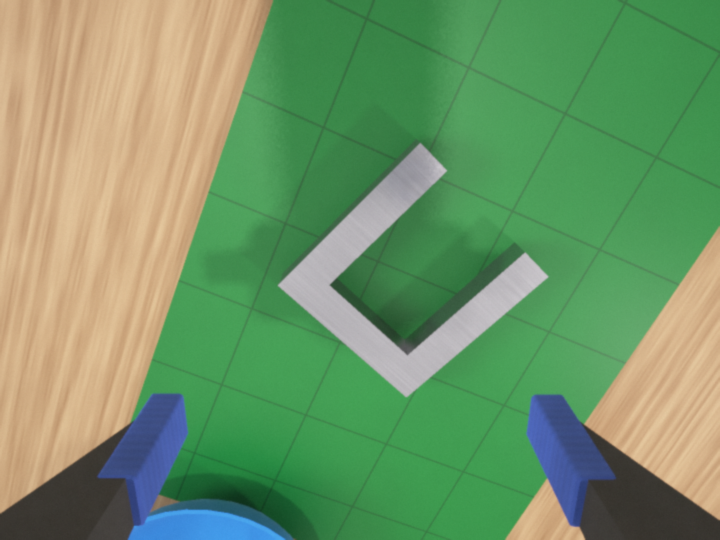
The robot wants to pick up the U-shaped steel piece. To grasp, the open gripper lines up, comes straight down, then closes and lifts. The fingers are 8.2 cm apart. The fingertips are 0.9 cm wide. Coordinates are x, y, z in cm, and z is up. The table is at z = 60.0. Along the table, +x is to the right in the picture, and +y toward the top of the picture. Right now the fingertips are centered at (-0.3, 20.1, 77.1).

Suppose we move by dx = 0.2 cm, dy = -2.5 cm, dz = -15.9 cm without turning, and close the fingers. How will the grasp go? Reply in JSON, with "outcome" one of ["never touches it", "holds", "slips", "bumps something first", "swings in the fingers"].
{"outcome": "bumps something first"}

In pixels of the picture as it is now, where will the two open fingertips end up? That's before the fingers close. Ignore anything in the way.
(285, 278) and (437, 278)

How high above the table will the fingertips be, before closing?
1.2 cm

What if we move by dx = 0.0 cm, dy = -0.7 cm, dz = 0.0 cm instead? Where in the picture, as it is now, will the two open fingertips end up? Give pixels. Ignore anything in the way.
(189, 437) and (525, 438)

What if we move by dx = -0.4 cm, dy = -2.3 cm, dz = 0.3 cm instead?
(178, 500) and (506, 500)

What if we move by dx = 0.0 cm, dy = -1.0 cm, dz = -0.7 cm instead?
(199, 429) and (515, 430)

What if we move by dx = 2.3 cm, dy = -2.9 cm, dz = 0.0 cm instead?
(286, 509) and (603, 510)
